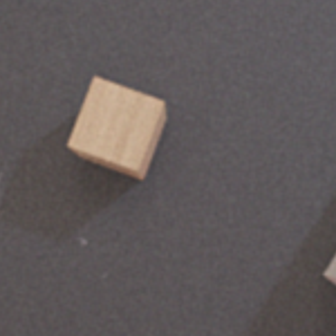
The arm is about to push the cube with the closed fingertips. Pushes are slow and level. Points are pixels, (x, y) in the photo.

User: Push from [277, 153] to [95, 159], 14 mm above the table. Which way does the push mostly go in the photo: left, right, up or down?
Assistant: left

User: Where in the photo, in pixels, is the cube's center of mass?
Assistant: [119, 130]

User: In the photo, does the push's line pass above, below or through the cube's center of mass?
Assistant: Below it

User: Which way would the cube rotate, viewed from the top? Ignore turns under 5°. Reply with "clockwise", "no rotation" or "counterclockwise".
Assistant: clockwise
